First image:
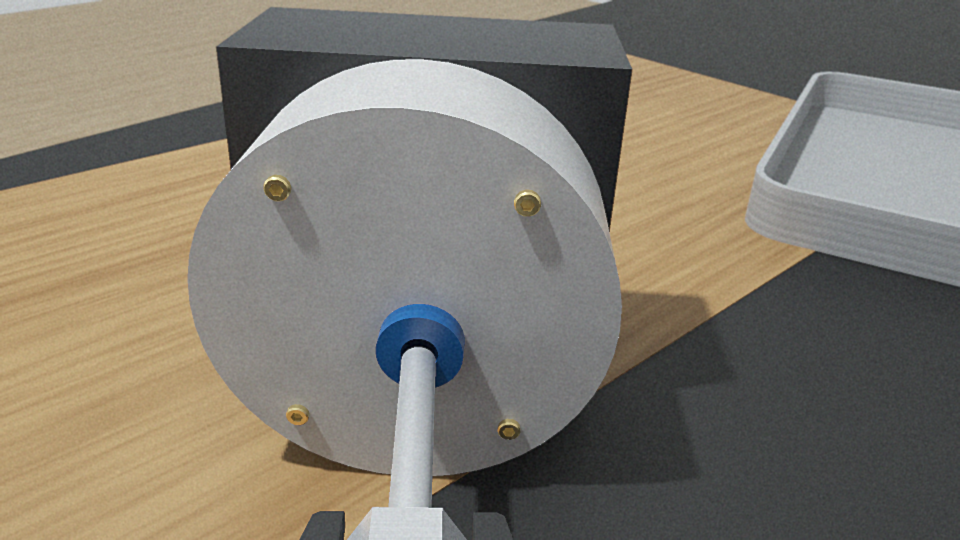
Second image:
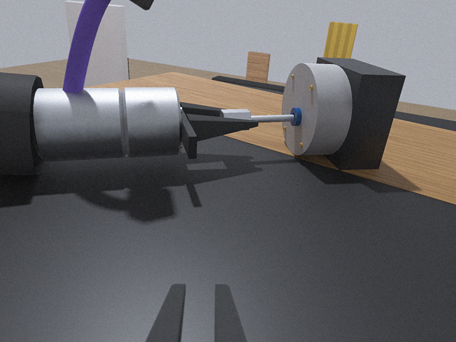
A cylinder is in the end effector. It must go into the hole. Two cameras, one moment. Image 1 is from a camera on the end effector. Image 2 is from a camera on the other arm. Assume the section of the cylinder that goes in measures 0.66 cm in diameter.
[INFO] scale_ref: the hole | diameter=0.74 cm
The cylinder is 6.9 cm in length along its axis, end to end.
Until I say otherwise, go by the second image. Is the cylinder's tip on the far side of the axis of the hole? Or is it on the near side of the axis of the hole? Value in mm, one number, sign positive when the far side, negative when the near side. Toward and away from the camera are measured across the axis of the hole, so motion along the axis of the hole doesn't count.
0.4
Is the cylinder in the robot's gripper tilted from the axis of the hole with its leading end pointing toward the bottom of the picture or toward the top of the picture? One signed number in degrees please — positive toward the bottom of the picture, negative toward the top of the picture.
-1.8
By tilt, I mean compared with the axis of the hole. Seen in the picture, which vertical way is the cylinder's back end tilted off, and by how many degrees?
Down, 1.8°
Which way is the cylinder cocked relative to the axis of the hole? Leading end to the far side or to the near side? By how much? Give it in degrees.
4.2° to the far side
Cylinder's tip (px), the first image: (418, 361)
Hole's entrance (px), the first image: (419, 354)
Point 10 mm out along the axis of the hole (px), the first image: (412, 387)
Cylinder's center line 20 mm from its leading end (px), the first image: (414, 432)
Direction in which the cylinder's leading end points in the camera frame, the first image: [-0.02, -0.49, 0.87]
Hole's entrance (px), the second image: (293, 116)
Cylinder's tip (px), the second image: (292, 118)
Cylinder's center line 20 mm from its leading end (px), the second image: (272, 118)
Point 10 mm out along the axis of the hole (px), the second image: (283, 116)
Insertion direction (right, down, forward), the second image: [0.98, -0.03, 0.20]
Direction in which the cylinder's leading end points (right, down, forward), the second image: [0.96, -0.07, 0.27]
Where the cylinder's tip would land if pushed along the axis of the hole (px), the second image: (293, 118)
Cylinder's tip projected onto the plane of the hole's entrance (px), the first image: (418, 359)
